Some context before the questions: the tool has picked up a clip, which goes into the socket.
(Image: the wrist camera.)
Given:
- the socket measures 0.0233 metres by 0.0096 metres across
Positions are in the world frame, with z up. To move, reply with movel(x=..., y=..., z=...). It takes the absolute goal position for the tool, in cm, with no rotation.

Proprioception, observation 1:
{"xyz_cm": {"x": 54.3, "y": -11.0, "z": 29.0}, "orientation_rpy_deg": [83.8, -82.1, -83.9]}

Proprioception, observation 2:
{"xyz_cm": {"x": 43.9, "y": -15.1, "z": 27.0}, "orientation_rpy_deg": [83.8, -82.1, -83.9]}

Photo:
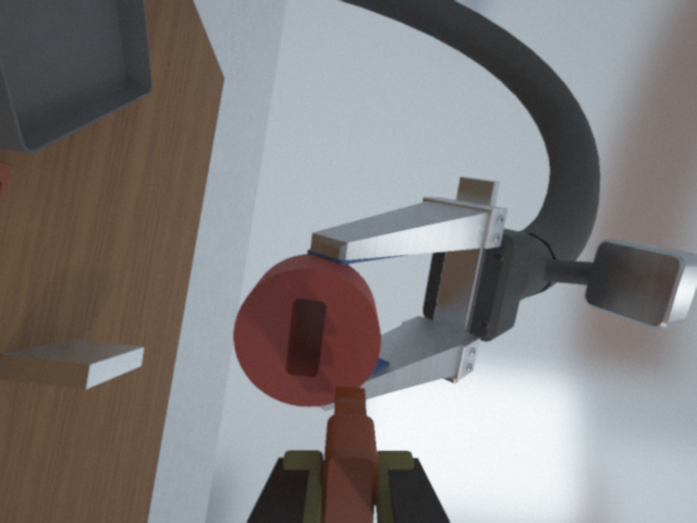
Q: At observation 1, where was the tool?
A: {"x": 54.3, "y": -11.0, "z": 29.0}

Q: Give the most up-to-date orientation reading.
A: [83.8, -82.1, -83.9]
